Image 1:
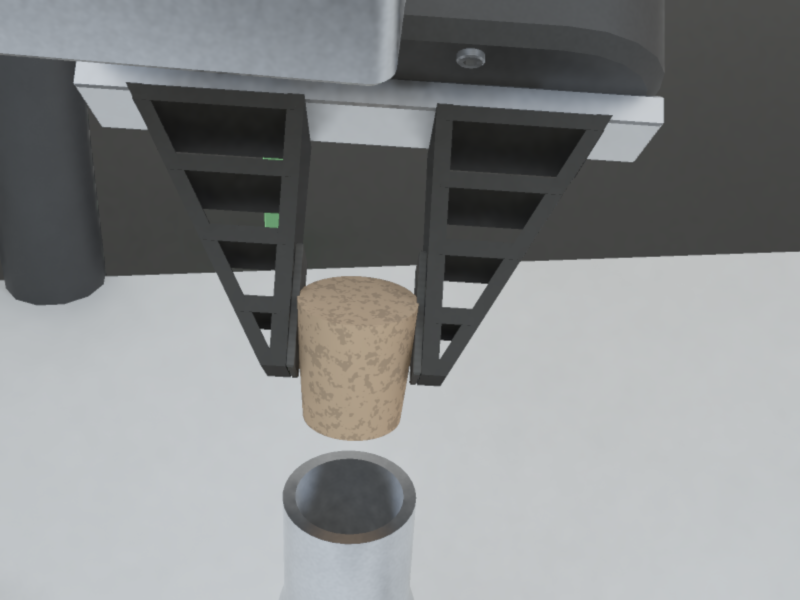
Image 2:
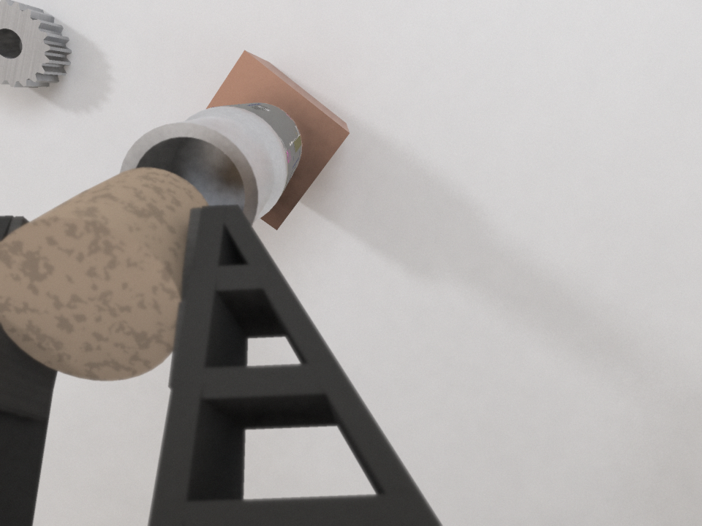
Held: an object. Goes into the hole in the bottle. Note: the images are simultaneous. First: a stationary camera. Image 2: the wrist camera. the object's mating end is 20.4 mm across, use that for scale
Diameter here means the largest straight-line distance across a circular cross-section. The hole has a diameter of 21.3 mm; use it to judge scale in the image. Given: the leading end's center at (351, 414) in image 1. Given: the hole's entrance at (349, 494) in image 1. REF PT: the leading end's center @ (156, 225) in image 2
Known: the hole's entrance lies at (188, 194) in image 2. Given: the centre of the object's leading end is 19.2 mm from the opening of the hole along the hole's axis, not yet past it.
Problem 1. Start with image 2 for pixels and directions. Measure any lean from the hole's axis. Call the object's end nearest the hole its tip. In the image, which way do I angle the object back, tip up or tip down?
Tip down
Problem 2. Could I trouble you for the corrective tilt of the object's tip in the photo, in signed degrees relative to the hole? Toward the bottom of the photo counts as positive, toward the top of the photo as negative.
+8°
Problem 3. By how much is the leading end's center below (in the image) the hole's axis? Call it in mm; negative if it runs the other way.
1
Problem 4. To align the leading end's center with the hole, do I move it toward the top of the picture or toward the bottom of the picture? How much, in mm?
1 mm up
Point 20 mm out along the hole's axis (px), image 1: (351, 415)
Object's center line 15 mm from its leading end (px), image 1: (355, 343)
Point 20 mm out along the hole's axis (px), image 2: (152, 218)
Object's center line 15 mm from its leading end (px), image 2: (117, 270)
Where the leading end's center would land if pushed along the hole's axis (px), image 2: (190, 200)
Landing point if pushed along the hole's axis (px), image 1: (349, 490)
